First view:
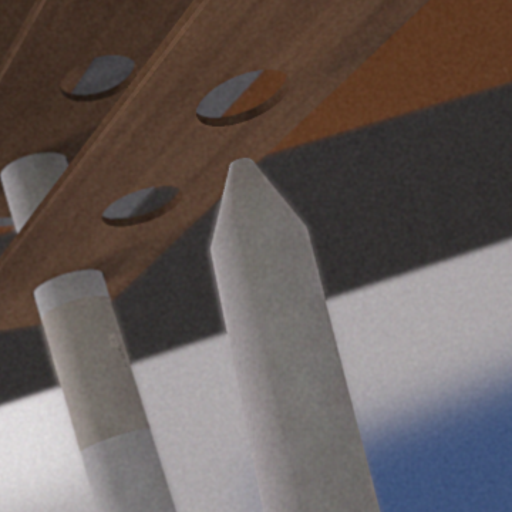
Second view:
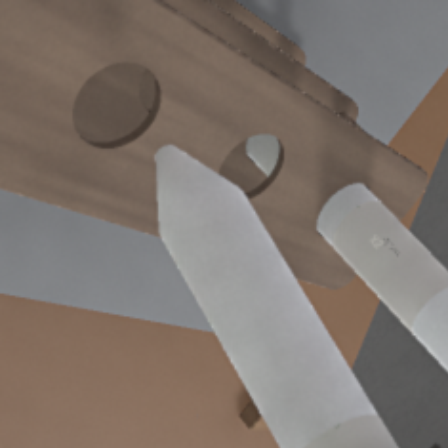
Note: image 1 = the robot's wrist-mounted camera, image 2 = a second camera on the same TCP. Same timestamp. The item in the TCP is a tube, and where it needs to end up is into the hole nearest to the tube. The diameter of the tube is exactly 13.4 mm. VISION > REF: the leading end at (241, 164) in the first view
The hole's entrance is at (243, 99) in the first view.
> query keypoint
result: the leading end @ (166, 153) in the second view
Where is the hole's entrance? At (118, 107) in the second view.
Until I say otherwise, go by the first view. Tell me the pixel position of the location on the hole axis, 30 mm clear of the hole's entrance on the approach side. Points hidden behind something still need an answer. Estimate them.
(322, 294)
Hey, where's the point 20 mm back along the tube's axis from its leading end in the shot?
(271, 295)
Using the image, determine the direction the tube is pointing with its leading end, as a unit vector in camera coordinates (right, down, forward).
[-0.18, -0.88, 0.43]
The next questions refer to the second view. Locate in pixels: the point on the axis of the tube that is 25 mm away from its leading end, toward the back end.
(244, 287)
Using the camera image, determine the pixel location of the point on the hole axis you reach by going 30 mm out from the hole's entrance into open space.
(235, 240)
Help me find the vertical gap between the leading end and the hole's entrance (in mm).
7.9
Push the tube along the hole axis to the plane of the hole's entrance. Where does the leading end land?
(138, 121)
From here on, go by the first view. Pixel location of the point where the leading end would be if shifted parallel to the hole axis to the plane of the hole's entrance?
(222, 117)
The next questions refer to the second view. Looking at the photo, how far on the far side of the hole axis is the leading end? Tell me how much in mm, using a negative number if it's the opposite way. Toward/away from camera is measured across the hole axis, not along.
4.5
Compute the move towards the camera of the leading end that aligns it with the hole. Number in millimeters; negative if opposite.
4.5
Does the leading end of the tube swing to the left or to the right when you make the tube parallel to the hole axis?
left
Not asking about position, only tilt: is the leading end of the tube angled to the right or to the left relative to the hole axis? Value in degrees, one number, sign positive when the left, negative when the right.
-9.4
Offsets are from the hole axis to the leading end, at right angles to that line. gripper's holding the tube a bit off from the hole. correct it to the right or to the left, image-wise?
to the left
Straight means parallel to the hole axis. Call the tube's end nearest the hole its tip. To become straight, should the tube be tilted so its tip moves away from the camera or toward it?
It should be tilted so its tip moves away from the camera.
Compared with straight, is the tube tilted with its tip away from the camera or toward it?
It's tilted with its tip toward the camera.
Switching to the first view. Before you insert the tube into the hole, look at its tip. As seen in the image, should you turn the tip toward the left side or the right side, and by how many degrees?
The left side, 7.3 degrees
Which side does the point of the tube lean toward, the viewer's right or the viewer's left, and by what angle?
The viewer's right, 7.3°
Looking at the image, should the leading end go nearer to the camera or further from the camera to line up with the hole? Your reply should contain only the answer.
nearer
